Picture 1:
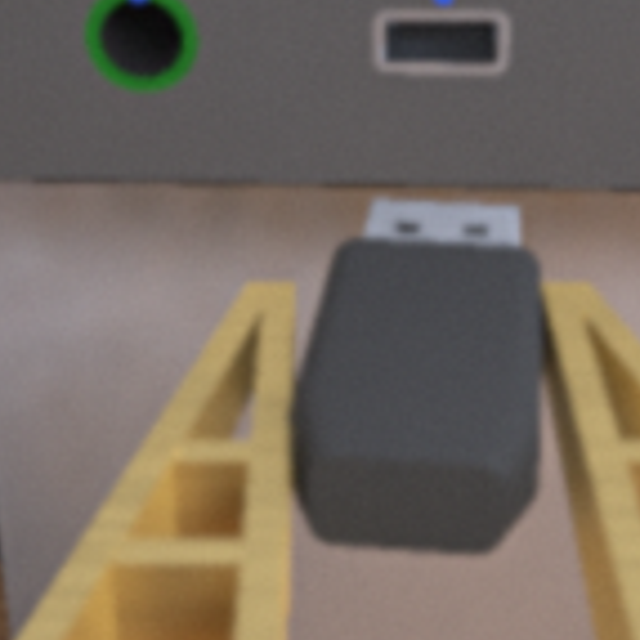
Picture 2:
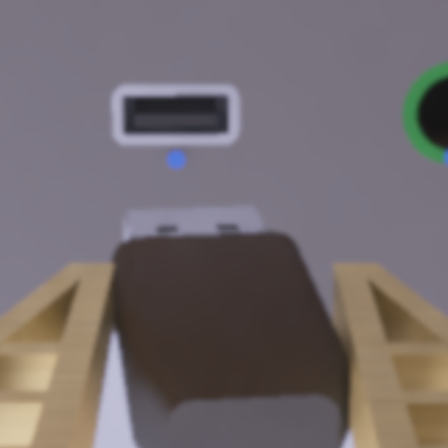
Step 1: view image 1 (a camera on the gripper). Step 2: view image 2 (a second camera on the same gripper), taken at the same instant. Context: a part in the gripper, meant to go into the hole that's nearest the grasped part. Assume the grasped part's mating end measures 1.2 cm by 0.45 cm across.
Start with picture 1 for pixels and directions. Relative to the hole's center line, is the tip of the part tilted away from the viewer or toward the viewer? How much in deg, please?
Away, 3°
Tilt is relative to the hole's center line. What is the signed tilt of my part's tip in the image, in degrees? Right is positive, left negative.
5°
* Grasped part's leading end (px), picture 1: (444, 227)
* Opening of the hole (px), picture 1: (441, 42)
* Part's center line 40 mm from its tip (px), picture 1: (407, 489)
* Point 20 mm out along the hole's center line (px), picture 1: (447, 112)
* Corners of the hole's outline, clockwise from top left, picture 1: (384, 19), (500, 21), (497, 64), (383, 62)
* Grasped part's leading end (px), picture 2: (190, 230)
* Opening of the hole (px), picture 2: (175, 114)
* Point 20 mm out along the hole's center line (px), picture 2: (177, 159)
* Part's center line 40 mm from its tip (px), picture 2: (250, 428)
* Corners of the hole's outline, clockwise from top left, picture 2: (121, 94), (229, 94), (229, 134), (122, 135)
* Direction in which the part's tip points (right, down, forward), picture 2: [-0.12, -0.33, 0.94]
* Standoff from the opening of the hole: 45 mm
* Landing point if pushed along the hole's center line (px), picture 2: (184, 114)
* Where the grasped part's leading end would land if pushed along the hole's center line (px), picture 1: (432, 41)
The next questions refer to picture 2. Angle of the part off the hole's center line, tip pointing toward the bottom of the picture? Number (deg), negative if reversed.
-3
